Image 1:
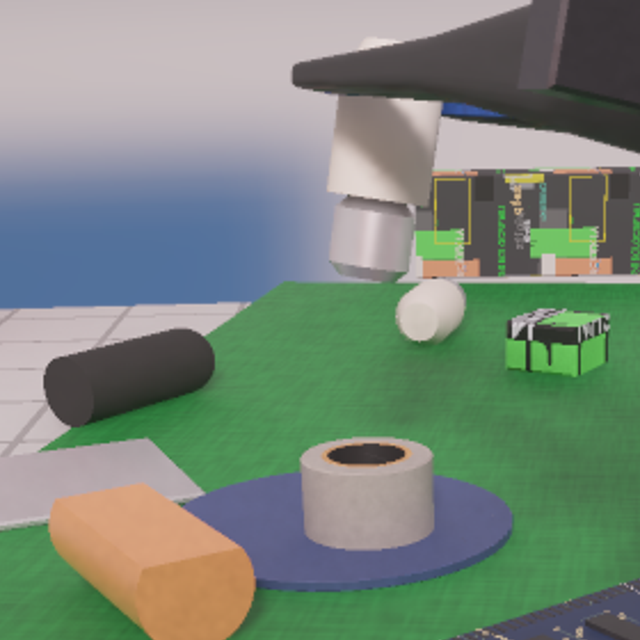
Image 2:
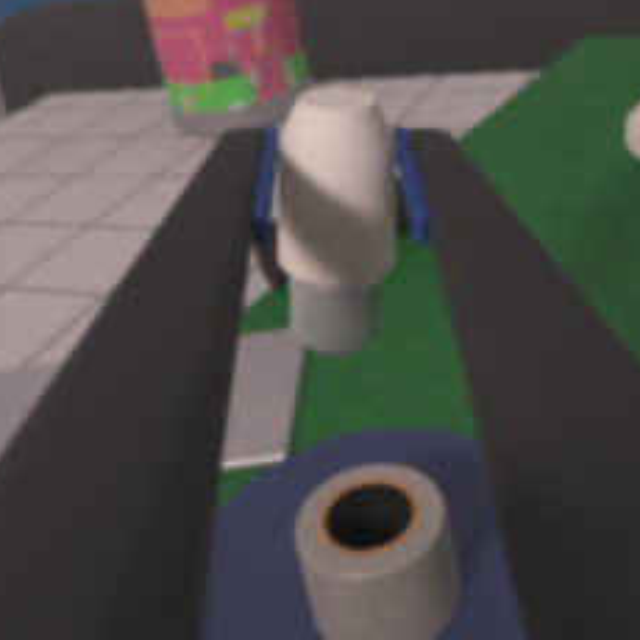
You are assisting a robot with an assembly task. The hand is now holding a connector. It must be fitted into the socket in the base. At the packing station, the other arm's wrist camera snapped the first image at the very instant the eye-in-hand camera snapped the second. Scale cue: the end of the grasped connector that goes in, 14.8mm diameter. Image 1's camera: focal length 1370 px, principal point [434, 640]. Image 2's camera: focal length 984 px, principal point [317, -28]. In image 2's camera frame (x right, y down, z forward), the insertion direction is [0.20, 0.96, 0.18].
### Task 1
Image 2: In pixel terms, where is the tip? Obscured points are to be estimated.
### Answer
[336, 338]
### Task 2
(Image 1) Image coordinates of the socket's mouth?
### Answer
[366, 454]
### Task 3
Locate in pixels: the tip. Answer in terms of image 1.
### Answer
[367, 278]
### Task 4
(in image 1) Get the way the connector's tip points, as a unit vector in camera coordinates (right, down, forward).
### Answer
[-0.15, 0.94, 0.29]
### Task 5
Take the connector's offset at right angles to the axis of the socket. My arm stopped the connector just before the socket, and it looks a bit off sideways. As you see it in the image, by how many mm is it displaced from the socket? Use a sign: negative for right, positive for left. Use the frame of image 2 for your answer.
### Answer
-1.1 mm
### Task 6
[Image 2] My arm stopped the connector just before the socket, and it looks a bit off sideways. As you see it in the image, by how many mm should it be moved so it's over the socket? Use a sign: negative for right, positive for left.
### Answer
+1.1 mm
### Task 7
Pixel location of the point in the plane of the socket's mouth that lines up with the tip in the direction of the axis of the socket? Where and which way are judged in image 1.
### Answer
[373, 454]
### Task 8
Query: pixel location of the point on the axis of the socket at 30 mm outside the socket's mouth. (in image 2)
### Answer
[333, 355]
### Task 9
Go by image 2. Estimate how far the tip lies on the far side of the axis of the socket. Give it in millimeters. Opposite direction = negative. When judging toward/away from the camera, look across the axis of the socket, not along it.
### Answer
-0.9
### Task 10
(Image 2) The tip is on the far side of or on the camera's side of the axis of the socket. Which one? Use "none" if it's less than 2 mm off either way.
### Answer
none
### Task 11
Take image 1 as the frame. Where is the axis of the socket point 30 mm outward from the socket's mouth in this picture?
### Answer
[360, 297]
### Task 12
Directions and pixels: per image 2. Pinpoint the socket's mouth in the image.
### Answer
[368, 515]
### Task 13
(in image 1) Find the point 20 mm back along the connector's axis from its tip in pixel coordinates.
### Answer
[382, 164]
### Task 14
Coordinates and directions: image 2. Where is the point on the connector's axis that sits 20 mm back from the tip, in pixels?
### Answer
[336, 221]
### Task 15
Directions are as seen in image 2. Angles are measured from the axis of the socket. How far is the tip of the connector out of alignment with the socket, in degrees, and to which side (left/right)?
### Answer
12 degrees, left
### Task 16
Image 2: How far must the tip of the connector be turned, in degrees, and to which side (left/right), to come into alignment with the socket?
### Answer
12 degrees, right
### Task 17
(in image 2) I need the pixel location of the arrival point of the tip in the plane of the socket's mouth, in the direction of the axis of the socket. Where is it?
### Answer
[375, 517]
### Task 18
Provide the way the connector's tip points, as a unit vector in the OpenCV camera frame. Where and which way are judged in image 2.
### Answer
[0.00, 0.99, 0.17]
